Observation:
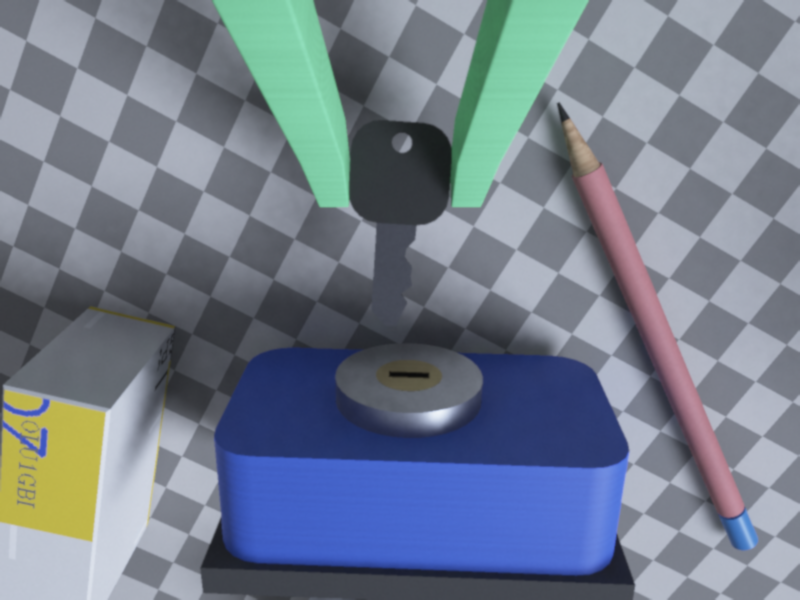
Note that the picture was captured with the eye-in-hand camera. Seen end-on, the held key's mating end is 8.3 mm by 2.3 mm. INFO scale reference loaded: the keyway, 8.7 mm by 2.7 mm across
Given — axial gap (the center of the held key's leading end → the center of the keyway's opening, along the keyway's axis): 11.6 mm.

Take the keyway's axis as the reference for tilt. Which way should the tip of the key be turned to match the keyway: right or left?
Right

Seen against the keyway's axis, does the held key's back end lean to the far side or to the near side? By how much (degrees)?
far side, 12.3°

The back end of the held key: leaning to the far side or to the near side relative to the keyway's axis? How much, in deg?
far side, 12.3°

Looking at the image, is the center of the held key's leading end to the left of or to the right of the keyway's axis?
left

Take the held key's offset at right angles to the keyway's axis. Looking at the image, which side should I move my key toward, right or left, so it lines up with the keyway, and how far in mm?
Right, 4.2 mm

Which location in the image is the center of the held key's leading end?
(390,324)

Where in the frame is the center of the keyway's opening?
(409,374)

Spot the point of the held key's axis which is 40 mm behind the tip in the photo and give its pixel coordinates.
(402,128)

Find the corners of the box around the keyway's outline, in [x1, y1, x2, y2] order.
[388, 371, 429, 378]

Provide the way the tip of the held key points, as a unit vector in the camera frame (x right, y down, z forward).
[-0.06, 0.98, 0.17]

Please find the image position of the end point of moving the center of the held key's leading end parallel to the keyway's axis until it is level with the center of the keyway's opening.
(389,373)
